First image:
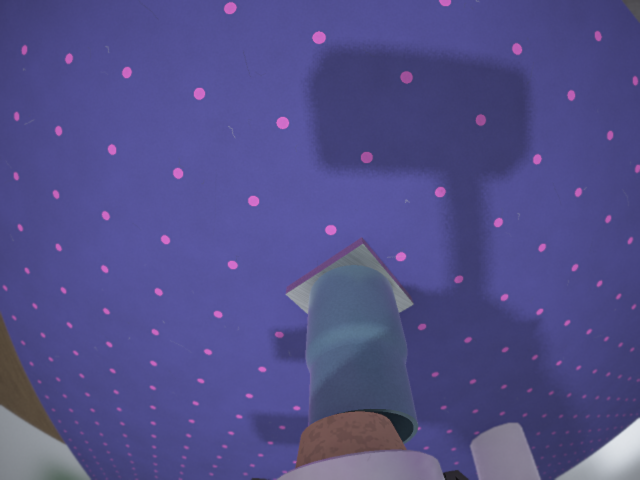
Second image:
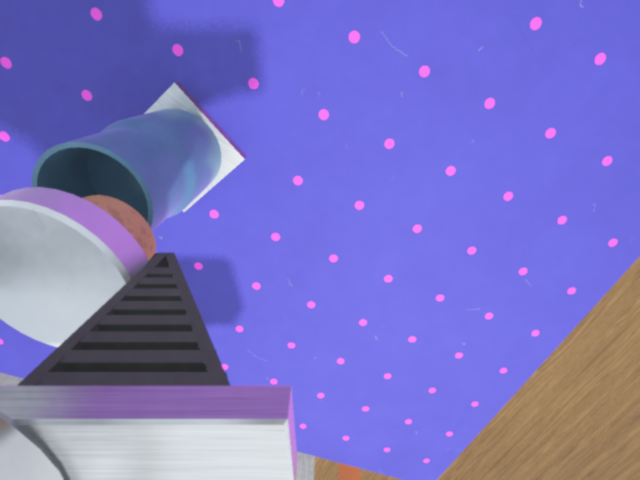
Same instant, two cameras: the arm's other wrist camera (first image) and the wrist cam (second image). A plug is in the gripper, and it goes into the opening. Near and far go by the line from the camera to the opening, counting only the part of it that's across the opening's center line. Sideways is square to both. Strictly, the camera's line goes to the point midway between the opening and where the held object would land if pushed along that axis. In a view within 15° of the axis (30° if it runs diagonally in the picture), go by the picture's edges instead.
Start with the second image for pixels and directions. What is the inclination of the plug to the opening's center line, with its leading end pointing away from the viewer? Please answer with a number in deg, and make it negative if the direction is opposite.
-7
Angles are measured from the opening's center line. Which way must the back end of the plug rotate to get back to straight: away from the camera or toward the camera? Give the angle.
Toward the camera, 7°
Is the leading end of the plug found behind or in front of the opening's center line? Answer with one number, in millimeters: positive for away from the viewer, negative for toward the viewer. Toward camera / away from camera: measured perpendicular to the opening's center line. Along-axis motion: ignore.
-0.2
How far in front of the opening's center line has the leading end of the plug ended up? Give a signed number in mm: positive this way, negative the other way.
+0.2
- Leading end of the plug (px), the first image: [347, 436]
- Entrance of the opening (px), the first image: [363, 435]
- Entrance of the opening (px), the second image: [93, 201]
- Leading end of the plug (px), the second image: [113, 236]
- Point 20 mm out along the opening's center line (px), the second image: [47, 227]
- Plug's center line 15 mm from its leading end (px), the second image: [78, 262]
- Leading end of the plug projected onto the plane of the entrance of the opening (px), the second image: [121, 230]
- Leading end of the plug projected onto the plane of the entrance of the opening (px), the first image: [346, 422]
